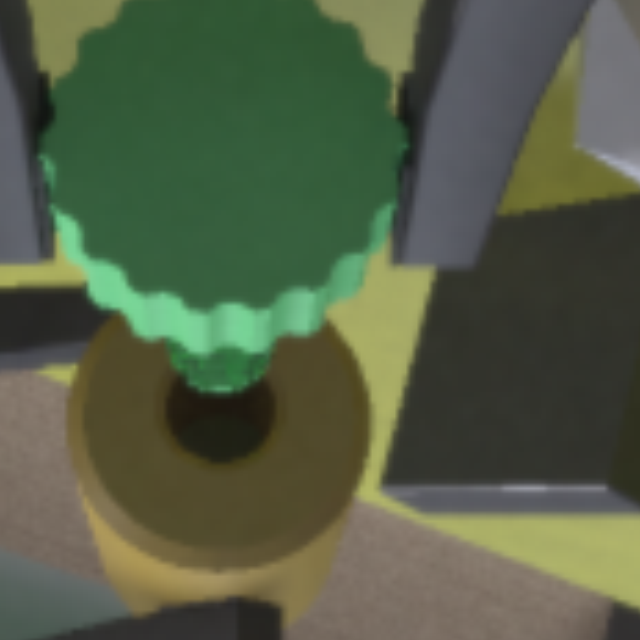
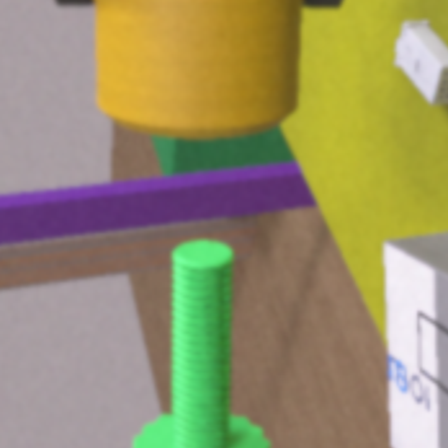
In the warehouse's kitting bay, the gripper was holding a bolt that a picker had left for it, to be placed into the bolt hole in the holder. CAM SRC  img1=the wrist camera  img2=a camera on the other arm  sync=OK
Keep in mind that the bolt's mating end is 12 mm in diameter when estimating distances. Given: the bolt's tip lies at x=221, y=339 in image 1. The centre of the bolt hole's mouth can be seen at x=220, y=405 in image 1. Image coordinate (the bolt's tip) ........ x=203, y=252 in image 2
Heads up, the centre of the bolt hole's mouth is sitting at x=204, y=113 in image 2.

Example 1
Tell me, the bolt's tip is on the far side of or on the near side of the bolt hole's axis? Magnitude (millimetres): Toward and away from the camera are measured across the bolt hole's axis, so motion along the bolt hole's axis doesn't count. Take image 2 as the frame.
0.0 mm
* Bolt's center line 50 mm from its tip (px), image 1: x=223, y=162
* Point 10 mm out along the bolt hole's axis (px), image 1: x=221, y=383
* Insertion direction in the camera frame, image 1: [-0.01, 0.21, 0.98]
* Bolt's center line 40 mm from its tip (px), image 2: x=201, y=433
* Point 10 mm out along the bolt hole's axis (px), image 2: x=204, y=164
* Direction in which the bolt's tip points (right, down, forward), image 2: [0.01, -0.97, -0.26]
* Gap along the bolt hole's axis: 27.8 mm
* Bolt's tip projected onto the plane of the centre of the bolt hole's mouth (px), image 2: x=204, y=113
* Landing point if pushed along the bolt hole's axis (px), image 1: x=220, y=405
